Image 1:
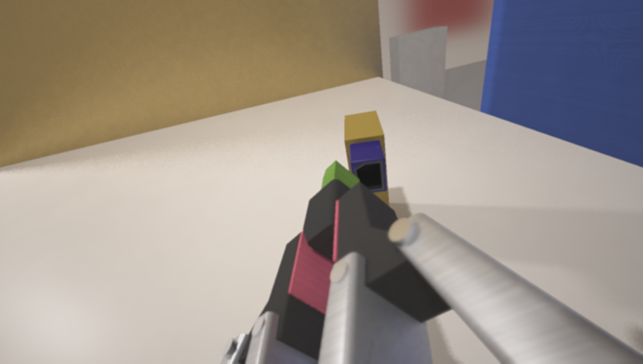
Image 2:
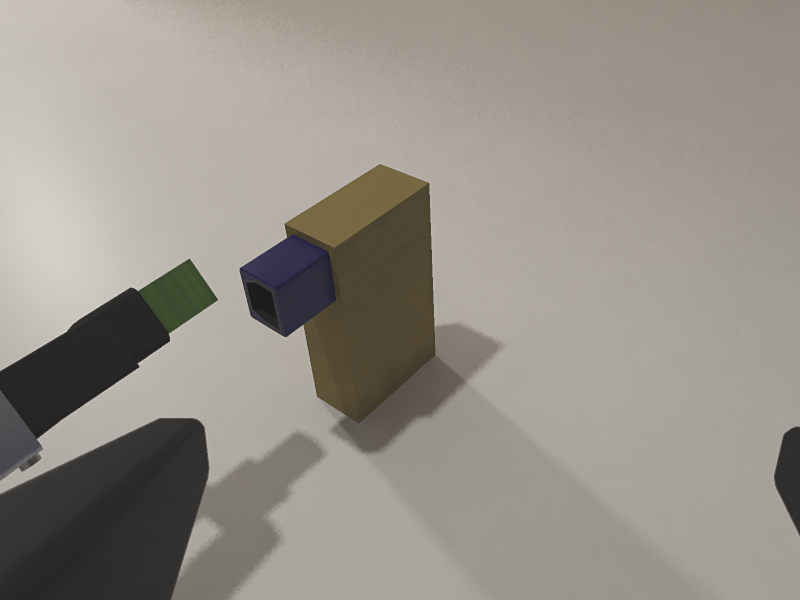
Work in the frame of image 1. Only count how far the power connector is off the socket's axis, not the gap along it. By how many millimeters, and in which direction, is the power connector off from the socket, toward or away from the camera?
7.3 mm toward the camera
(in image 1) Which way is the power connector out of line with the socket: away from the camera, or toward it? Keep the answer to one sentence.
It is out of line toward the camera.
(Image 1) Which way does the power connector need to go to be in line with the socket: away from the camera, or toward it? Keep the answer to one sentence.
It needs to go away from the camera.
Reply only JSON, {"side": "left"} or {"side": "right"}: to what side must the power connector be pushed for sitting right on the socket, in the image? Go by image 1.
{"side": "right"}
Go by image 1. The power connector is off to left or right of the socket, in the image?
Left
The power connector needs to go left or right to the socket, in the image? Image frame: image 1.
Right
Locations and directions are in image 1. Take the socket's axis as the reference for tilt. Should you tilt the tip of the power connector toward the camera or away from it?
away
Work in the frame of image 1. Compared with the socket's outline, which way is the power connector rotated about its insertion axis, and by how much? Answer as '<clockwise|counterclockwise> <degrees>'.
counterclockwise 38
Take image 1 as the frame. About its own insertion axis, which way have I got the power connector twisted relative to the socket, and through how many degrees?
Counterclockwise, through 38 degrees.
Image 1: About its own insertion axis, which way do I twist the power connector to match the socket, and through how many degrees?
Clockwise, through 38 degrees.
